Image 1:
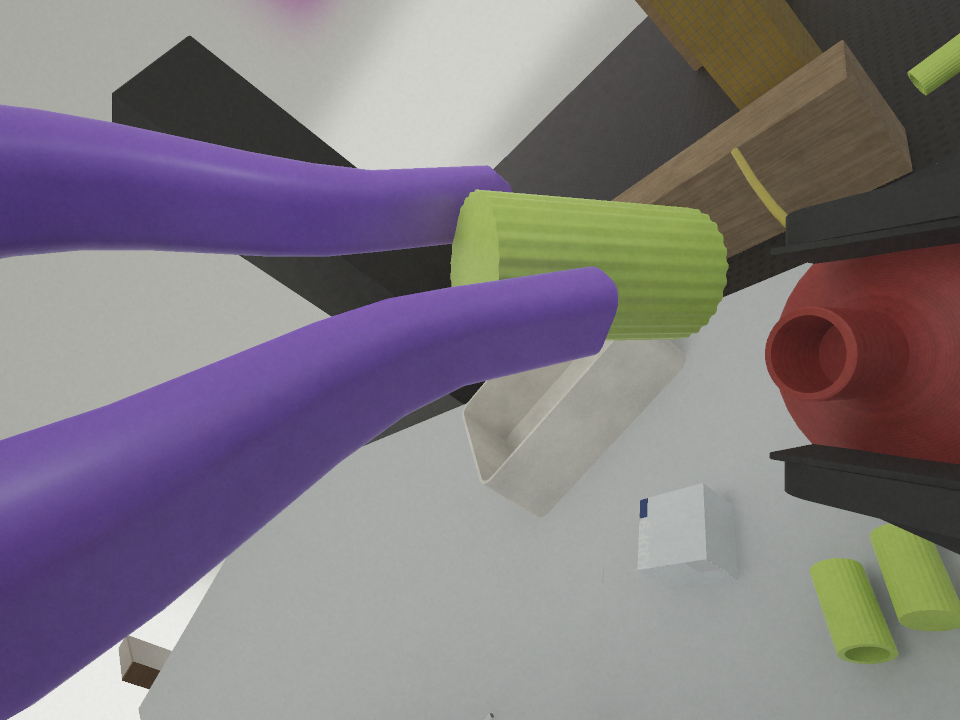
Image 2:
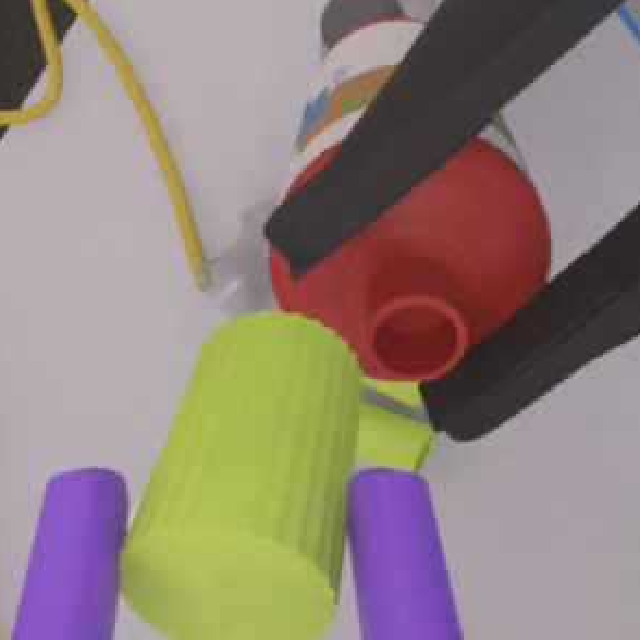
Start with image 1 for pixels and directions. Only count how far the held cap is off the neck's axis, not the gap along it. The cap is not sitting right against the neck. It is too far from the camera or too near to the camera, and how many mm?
Too far from the camera, by 11.7 mm.

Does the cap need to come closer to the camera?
Yes.

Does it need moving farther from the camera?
No.

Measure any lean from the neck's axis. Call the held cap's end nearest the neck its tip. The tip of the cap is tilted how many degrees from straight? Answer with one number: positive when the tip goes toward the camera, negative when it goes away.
+3°

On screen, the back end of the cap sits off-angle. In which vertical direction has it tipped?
Down

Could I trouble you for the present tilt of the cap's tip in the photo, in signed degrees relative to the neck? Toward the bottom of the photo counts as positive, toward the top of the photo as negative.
-2°

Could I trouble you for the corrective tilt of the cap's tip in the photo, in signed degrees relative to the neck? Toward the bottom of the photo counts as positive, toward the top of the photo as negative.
+2°

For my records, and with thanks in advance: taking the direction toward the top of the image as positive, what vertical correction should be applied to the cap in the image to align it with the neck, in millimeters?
-10.0 mm

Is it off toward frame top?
Yes
